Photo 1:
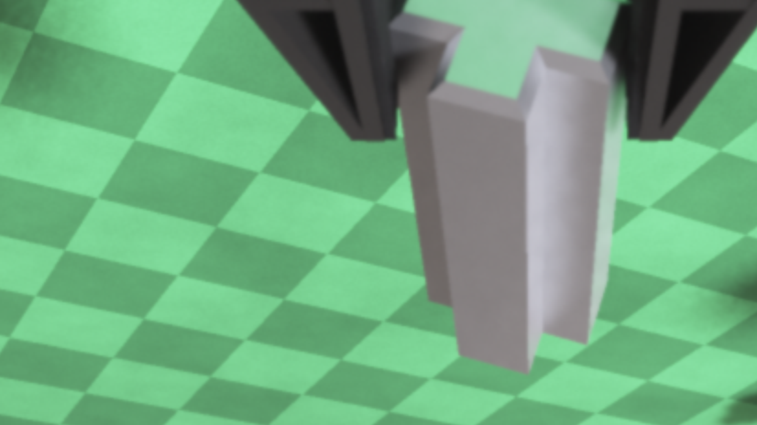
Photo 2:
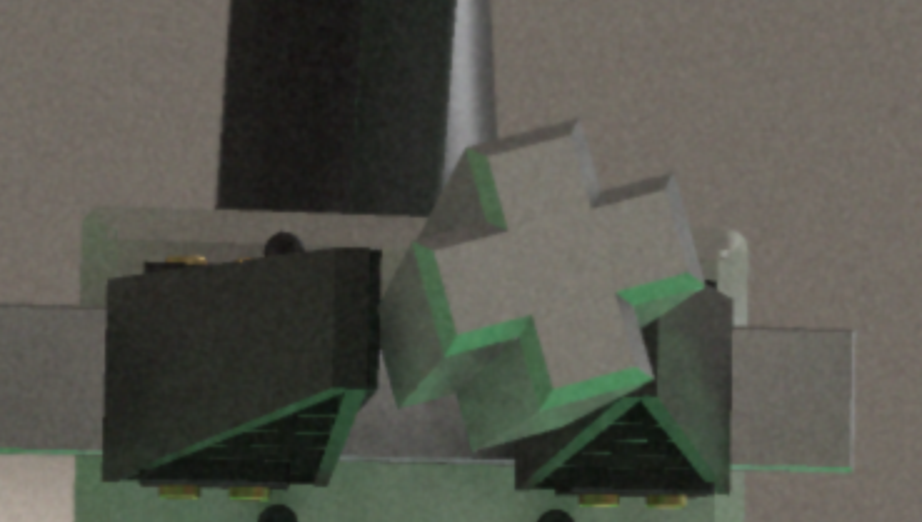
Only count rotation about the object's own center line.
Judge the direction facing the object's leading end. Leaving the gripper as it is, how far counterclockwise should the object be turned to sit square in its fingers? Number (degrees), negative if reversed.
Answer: -17

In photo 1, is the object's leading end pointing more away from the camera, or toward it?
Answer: away

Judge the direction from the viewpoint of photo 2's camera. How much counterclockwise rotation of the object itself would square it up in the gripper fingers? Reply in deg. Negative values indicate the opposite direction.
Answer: -17
